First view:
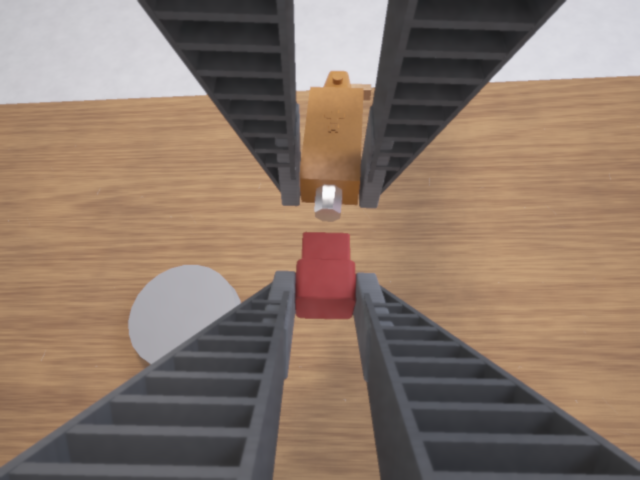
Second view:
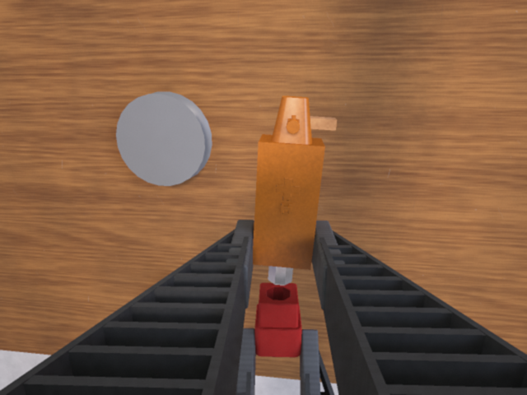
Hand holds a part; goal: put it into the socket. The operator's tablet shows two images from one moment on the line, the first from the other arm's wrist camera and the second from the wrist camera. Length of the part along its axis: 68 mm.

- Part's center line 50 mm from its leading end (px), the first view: [336, 109]
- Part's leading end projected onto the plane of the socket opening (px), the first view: [327, 237]

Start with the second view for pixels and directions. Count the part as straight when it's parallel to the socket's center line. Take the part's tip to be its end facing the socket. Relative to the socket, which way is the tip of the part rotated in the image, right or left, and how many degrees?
Left, 3 degrees
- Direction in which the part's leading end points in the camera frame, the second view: [-0.06, 0.94, 0.34]
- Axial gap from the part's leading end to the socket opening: 9 mm
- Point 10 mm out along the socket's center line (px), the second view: [278, 270]
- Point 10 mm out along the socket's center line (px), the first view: [325, 219]
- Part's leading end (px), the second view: [280, 278]
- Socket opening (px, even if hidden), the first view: [325, 243]
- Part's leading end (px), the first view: [327, 215]

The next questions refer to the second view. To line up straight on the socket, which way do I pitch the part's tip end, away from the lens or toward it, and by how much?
Toward the lens, 2°

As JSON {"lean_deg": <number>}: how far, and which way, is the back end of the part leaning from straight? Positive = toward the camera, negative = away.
{"lean_deg": 2}
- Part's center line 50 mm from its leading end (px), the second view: [290, 151]

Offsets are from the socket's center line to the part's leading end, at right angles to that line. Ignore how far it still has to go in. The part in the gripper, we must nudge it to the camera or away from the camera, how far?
Away from the camera, 4 mm.

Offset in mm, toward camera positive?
4 mm

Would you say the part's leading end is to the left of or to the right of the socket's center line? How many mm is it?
Right, 1 mm
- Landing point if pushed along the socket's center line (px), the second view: [279, 298]
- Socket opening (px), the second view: [278, 292]

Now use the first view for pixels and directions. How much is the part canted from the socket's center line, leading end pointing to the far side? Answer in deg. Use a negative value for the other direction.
2

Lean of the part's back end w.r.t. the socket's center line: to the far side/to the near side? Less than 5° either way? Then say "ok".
ok
